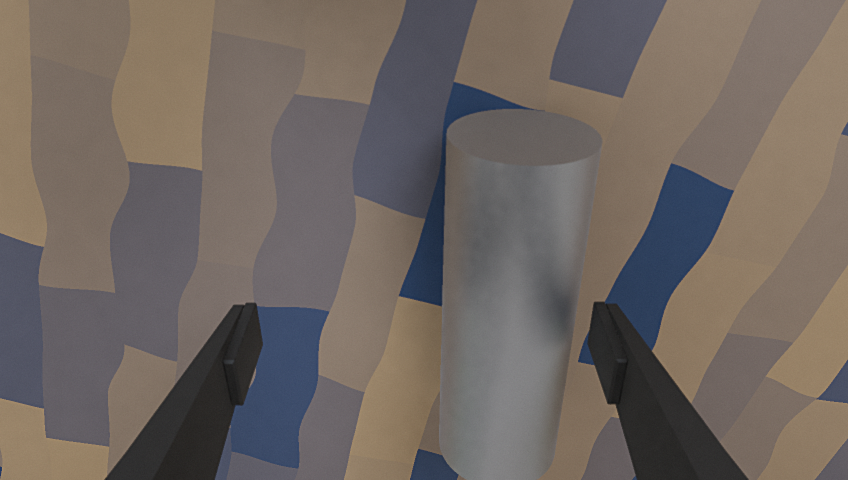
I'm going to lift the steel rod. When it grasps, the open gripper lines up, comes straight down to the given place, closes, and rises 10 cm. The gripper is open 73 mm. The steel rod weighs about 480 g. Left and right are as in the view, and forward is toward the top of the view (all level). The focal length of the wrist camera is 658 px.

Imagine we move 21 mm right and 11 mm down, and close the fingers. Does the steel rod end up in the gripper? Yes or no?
Yes
